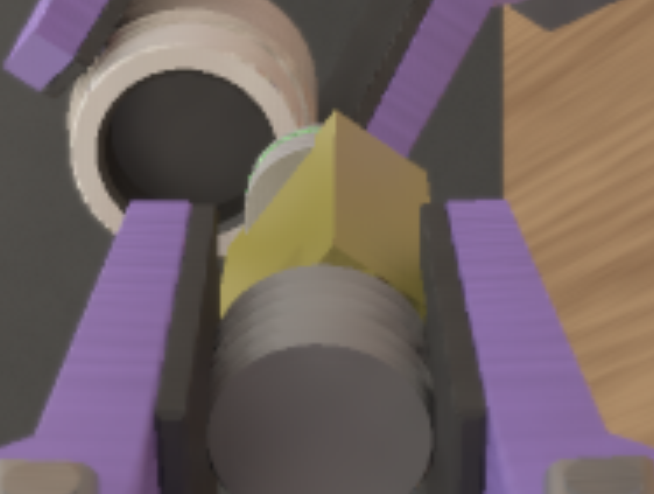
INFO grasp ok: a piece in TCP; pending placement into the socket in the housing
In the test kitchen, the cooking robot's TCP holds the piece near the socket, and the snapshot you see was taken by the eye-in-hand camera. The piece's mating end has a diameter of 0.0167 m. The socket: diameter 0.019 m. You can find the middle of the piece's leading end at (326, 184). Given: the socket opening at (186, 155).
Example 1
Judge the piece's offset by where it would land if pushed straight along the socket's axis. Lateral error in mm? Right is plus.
15.7 mm
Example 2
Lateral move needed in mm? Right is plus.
-15.7 mm
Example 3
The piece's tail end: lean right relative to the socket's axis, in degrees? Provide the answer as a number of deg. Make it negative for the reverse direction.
-1
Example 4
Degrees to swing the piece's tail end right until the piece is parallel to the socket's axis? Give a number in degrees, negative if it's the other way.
+1
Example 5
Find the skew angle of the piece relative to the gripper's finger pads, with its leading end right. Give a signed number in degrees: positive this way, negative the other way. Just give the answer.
+1
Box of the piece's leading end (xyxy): [265, 128, 387, 240]
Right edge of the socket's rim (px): (269, 164)
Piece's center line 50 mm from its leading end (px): (320, 420)
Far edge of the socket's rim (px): (180, 231)
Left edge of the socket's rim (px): (103, 146)
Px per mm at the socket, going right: 8.8
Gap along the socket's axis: 8.6 mm
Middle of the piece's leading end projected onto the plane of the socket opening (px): (325, 156)
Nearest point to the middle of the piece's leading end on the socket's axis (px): (180, 184)
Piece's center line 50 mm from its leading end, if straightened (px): (332, 420)
